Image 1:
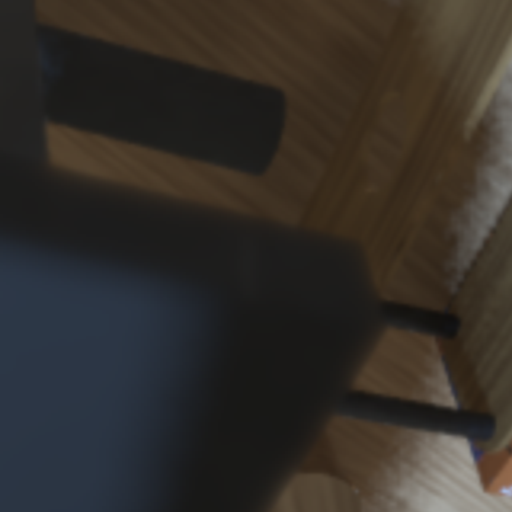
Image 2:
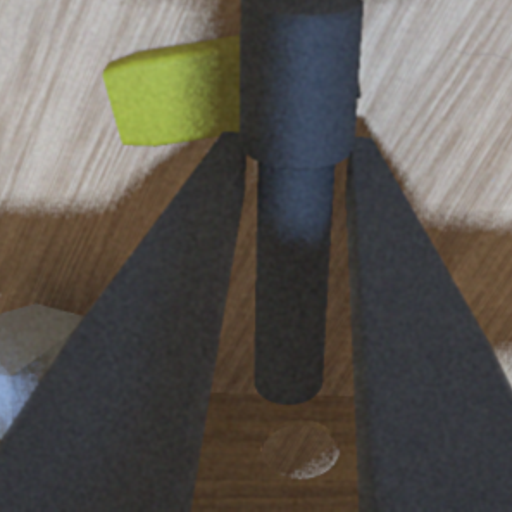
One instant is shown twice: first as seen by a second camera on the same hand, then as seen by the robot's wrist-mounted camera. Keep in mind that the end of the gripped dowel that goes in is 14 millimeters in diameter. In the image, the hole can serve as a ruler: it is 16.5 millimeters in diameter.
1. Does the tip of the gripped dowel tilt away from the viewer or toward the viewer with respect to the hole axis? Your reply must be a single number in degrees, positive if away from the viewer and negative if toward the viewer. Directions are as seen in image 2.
0
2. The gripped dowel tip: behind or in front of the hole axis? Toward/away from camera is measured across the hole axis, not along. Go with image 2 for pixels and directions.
In front
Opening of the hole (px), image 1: (382, 141)
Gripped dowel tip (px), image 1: (268, 132)
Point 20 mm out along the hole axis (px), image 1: (266, 110)
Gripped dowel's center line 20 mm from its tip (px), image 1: (145, 99)
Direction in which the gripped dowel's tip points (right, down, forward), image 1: [0.96, 0.26, 0.14]
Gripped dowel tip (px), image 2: (288, 380)
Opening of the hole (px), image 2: (300, 448)
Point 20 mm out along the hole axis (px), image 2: (303, 371)
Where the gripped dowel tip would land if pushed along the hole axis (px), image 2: (286, 451)
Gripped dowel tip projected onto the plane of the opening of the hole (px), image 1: (376, 160)
